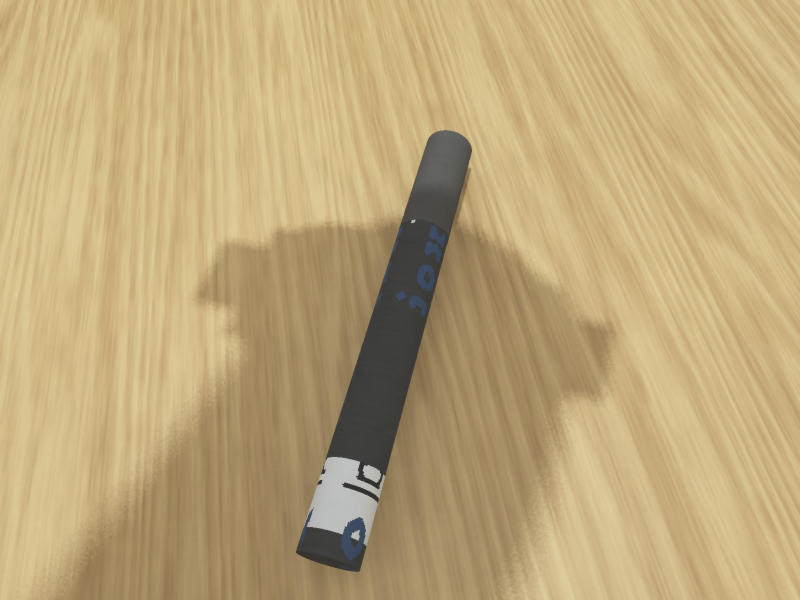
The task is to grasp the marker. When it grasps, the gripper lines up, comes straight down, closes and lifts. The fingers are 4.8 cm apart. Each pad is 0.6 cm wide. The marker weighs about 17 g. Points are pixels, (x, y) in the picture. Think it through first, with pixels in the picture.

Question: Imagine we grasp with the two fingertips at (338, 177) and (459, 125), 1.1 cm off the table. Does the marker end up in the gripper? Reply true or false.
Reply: Way in: clear.
The fingers overlap it by 0.4 cm from their tips.
They meet a corner or a slope.
That's too steep for friction to hold.
Answer: false
